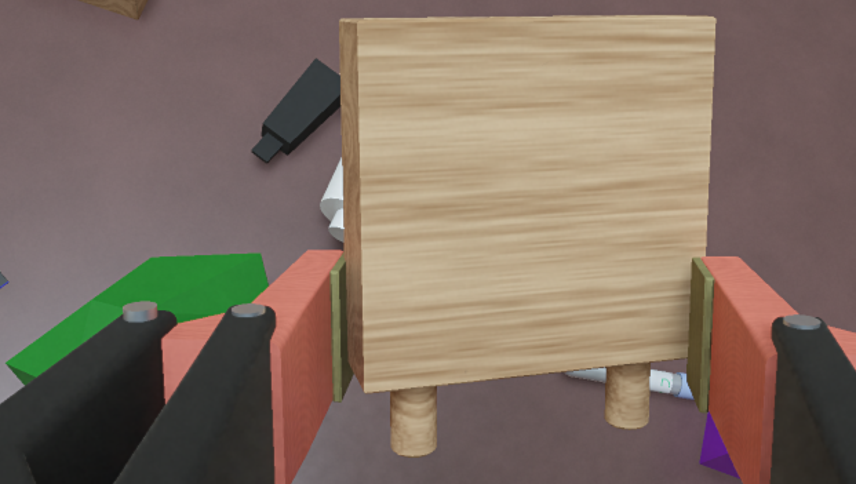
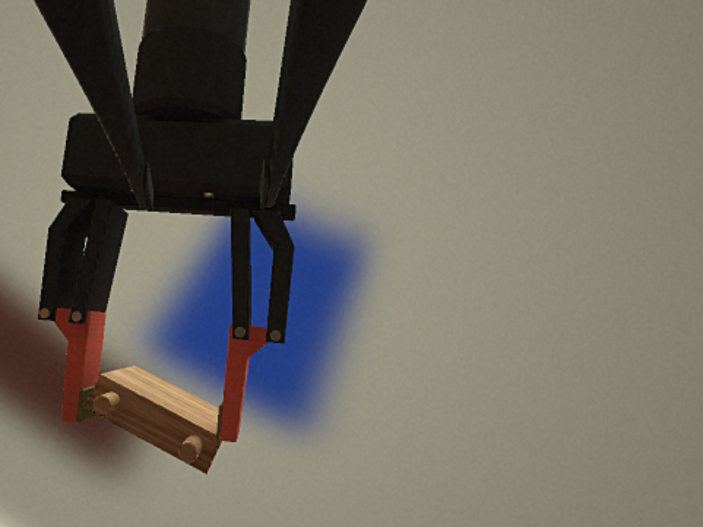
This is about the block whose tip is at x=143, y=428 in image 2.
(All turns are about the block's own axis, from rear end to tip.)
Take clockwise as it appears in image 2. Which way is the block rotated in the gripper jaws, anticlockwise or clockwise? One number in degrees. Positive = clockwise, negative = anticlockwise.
20
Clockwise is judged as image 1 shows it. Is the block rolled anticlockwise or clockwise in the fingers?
Anticlockwise
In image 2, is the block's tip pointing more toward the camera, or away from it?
Toward
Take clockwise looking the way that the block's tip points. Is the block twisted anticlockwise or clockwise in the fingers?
Anticlockwise
